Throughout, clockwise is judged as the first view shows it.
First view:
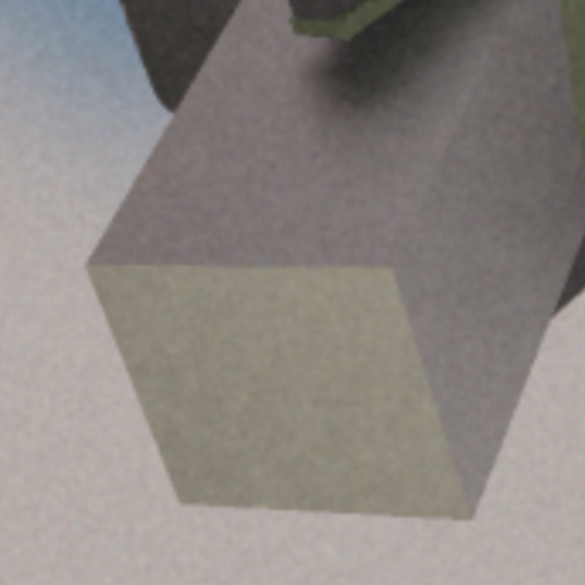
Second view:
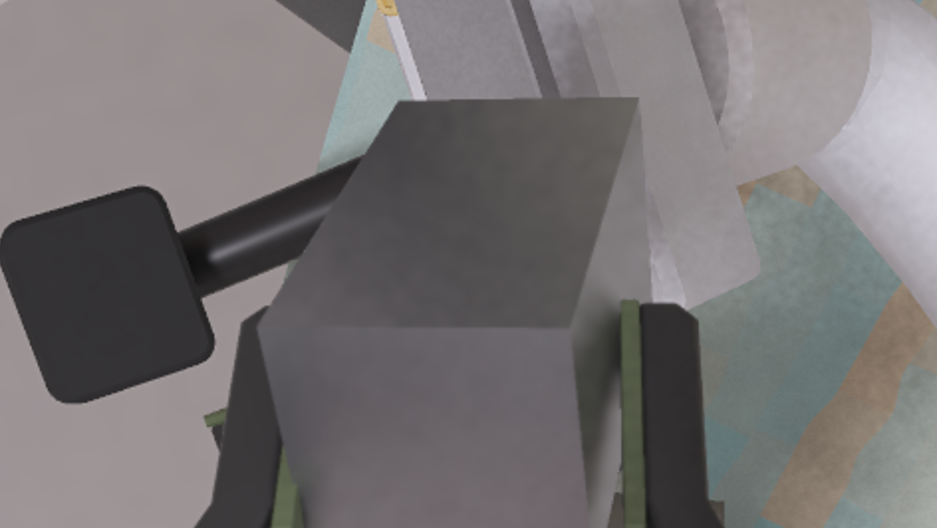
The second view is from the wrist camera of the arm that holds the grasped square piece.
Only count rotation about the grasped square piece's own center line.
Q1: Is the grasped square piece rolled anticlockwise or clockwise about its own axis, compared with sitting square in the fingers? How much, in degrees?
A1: clockwise, 4°
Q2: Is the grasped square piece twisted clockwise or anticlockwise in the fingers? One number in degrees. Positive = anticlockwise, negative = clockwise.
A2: -4
